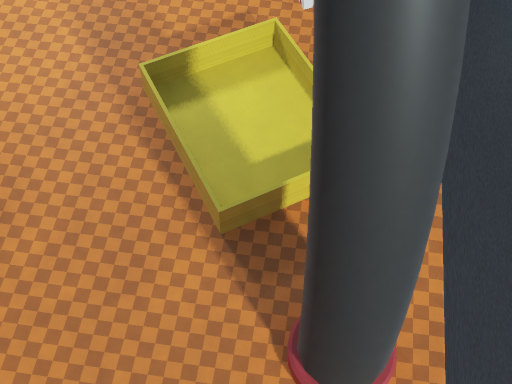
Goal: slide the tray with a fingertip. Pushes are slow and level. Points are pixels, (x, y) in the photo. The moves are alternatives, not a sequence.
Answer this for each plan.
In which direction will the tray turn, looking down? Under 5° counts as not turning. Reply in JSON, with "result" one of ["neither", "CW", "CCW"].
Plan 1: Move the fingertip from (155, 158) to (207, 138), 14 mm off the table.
{"result": "neither"}
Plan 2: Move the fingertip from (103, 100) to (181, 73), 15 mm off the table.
{"result": "CW"}
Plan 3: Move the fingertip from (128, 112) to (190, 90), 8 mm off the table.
{"result": "CW"}
